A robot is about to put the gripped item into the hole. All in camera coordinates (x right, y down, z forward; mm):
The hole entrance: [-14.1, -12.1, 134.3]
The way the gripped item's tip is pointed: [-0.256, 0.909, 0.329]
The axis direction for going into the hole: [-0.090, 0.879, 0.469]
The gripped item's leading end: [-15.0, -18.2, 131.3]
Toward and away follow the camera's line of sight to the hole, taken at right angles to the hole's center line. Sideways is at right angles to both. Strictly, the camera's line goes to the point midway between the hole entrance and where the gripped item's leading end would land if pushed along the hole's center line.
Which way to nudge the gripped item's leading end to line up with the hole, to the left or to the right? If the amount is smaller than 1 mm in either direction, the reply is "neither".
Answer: right
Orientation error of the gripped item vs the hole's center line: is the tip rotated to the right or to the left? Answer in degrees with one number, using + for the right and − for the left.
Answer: -10.3
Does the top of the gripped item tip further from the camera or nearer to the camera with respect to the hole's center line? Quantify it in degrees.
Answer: further, 7.2°
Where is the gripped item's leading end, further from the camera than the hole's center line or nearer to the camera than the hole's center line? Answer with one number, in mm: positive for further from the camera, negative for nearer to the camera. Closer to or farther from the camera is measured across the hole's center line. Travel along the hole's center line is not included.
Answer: 0.3
